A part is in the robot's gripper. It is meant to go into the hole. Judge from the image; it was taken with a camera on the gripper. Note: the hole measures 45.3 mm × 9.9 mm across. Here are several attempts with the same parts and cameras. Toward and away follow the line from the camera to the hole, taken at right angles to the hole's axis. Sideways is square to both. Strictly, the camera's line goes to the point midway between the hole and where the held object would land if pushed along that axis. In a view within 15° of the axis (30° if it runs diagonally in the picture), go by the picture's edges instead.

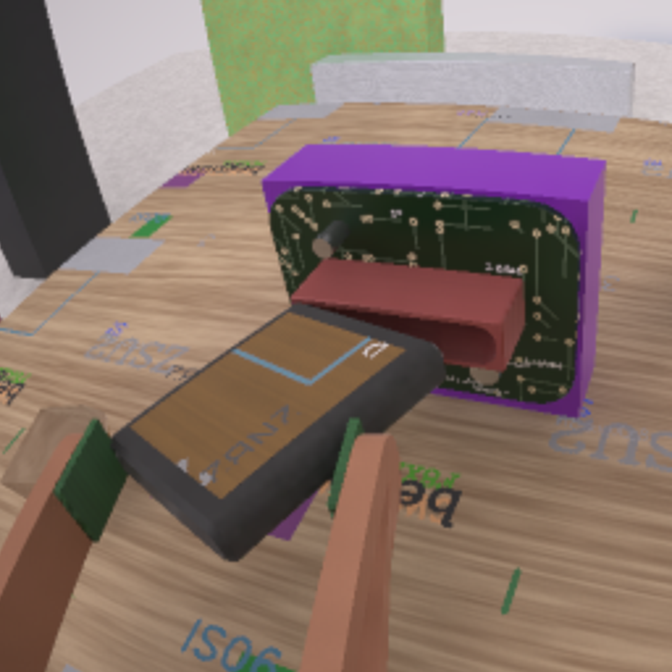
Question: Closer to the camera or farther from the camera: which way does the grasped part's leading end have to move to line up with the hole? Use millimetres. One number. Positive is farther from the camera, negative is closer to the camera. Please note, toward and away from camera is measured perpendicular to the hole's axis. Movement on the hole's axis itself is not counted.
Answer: +3.0
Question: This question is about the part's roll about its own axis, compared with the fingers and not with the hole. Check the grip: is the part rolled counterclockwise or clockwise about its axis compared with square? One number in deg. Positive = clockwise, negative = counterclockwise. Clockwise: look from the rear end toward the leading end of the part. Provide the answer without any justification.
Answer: -8
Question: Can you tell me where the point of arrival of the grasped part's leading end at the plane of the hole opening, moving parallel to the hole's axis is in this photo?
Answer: [381, 313]
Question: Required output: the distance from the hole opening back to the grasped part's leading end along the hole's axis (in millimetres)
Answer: 7.4 mm

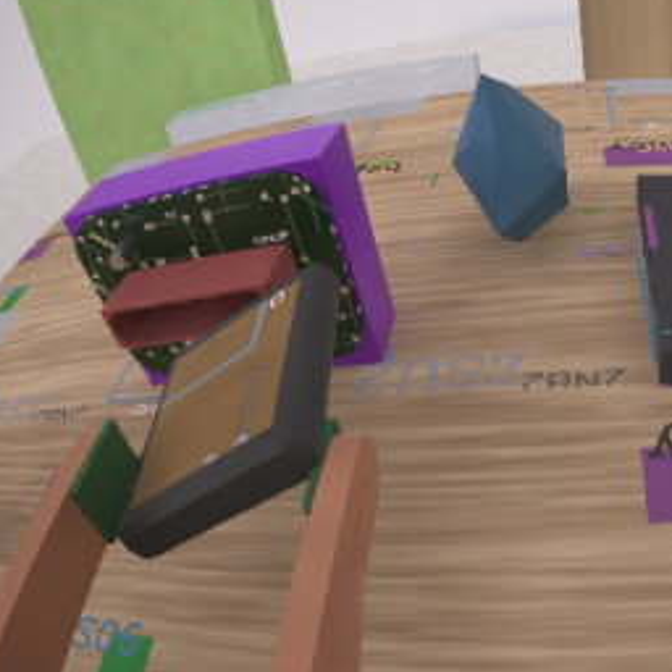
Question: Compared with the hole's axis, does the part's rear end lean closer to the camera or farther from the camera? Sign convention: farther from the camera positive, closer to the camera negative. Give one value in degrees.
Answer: -8
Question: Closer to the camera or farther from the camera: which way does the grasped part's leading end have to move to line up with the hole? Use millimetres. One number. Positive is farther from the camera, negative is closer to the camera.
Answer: +15.7
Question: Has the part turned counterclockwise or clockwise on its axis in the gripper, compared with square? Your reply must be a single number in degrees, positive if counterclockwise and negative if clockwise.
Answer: +25
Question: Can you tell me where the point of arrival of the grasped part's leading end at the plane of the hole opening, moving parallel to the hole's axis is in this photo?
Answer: [261, 305]
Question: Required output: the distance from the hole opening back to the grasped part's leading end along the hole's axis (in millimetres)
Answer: 5.8 mm

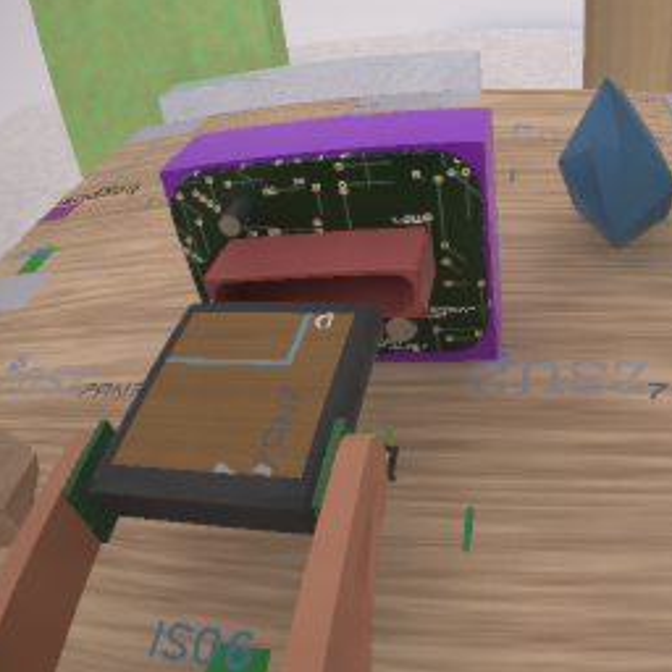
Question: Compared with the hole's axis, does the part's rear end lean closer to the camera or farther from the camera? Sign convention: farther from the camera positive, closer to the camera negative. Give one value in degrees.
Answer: 0
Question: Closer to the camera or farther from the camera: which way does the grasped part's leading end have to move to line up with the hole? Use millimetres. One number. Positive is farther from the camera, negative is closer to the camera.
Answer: -4.8
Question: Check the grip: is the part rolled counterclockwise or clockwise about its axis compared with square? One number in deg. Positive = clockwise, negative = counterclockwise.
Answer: +3
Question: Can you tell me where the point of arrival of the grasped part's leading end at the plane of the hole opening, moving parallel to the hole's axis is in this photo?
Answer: [287, 305]
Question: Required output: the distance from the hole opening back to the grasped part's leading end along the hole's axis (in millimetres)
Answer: 3.7 mm
